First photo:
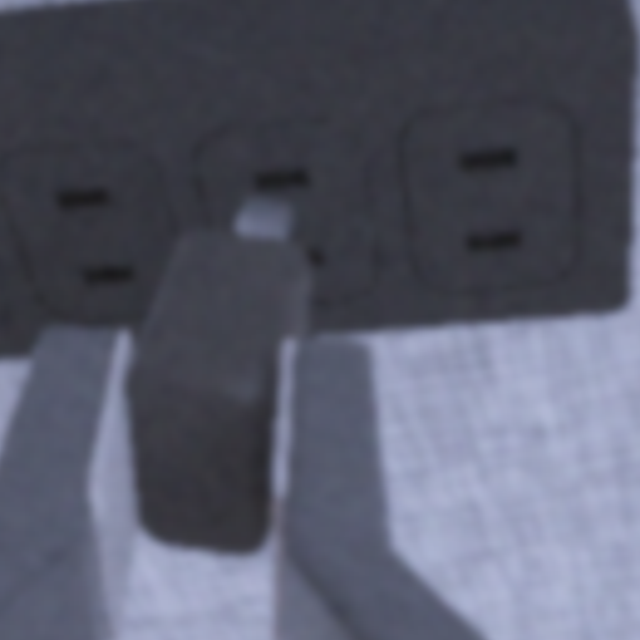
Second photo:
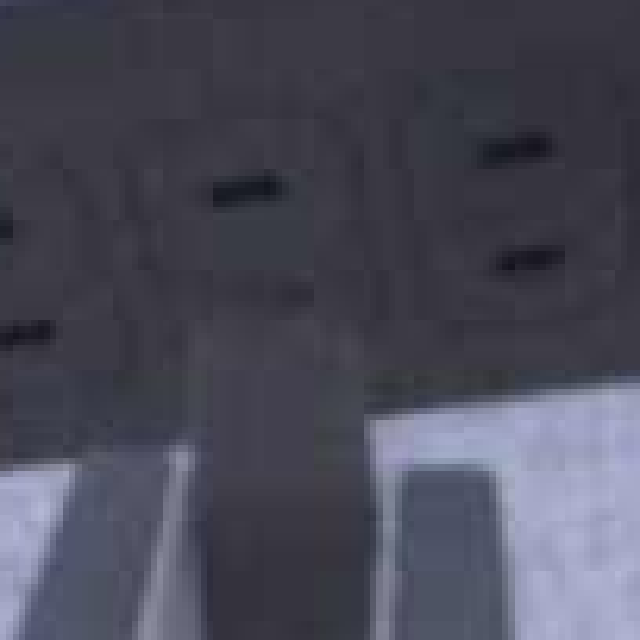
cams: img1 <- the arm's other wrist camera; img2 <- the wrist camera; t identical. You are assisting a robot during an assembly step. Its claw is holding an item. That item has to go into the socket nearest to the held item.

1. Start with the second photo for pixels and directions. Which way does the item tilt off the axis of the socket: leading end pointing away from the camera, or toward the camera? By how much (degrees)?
away, 1°

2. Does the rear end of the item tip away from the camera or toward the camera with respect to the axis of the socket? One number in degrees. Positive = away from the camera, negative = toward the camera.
-1

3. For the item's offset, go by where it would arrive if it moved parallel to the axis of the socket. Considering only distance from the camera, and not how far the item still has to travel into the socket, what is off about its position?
It is too far from the camera

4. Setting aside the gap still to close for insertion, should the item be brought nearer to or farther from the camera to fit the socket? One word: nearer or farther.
nearer

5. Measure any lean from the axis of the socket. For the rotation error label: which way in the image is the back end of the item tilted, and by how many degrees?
Right, 5°

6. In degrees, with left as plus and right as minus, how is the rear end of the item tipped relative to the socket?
-5°

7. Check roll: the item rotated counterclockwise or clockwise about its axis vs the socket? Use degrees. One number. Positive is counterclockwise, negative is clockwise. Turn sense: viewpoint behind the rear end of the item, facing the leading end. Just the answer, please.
-11

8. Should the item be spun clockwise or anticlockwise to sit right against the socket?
anticlockwise
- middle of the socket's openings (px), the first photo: (289, 220)
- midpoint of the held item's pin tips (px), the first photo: (272, 245)
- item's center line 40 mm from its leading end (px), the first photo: (203, 454)
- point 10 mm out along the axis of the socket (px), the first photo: (282, 261)
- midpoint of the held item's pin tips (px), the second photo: (267, 340)
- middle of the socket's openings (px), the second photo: (259, 245)
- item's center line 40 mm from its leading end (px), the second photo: (291, 597)
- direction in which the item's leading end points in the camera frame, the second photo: [-0.14, -0.71, 0.69]
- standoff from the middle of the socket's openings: 12.0 mm
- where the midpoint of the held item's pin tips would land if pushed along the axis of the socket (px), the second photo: (271, 277)
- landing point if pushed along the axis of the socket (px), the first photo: (281, 195)

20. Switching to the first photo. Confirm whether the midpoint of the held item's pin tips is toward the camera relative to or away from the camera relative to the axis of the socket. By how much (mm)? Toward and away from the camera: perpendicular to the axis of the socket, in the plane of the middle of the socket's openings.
toward, 3.6 mm
